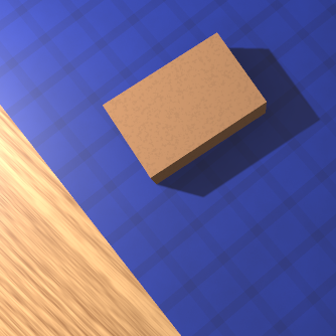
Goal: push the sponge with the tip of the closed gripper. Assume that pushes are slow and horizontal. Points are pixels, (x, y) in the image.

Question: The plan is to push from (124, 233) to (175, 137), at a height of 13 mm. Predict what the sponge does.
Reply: It slides along with almost no turn.

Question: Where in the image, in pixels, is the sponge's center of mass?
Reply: (186, 109)
